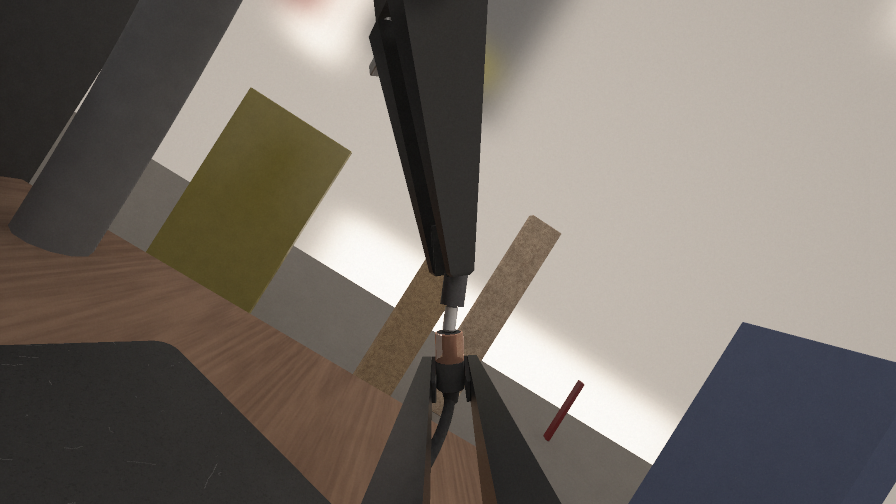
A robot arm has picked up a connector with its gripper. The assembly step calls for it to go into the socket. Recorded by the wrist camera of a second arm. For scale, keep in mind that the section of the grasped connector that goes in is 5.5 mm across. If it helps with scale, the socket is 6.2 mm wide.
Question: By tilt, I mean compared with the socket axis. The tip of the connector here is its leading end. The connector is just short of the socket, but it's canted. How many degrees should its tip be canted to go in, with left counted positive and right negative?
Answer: -9°

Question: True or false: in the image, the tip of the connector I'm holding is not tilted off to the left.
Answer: False

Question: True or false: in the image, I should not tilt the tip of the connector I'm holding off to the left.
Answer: True
